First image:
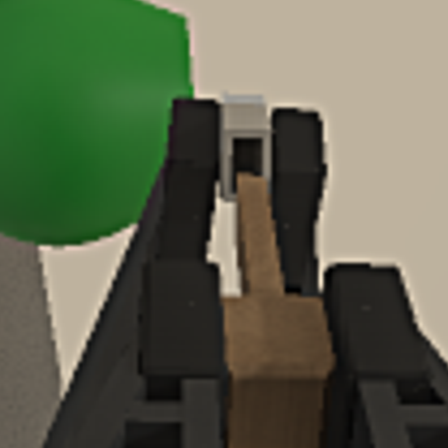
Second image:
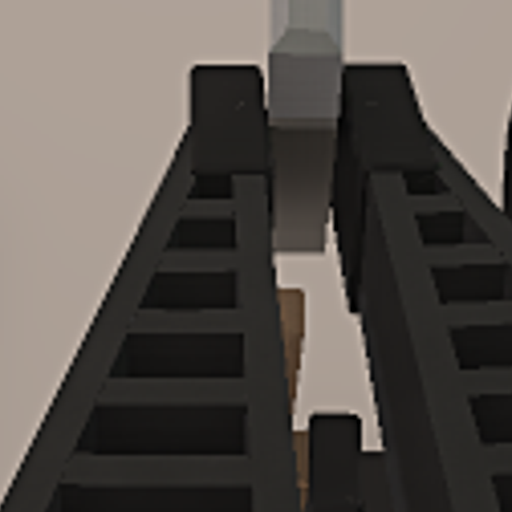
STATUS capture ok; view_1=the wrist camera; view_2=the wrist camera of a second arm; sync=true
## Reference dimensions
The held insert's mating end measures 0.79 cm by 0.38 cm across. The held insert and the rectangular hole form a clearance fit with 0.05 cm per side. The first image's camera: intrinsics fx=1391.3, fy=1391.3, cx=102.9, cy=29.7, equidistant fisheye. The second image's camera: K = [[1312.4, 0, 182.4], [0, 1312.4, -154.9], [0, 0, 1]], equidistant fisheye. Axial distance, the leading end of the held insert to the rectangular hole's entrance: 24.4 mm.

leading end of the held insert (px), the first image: (249, 202)
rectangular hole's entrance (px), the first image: (246, 166)
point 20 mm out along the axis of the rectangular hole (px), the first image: (250, 194)
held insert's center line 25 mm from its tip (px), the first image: (260, 290)
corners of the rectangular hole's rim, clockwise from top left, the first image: (232, 137), (263, 138), (260, 195), (229, 194)
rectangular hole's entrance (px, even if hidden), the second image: (295, 214)
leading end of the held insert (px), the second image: (291, 310)
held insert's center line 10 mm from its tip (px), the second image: (285, 354)
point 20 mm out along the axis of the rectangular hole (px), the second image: (290, 293)
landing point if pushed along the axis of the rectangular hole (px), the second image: (297, 215)
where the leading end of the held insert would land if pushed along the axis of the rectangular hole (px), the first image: (245, 167)
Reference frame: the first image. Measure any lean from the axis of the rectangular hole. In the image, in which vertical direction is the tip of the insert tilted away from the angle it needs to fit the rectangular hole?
Up
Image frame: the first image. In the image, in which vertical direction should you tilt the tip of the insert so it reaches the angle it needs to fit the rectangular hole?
Down
